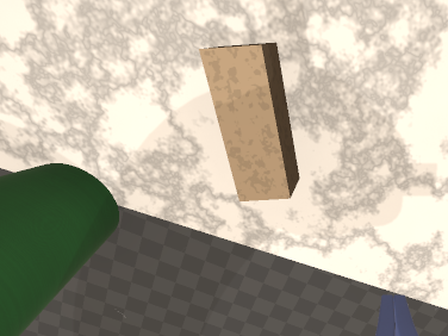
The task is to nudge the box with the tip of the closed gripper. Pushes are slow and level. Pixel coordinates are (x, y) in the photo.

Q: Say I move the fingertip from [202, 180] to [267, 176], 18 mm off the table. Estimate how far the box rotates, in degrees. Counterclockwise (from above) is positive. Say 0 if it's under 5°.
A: 25
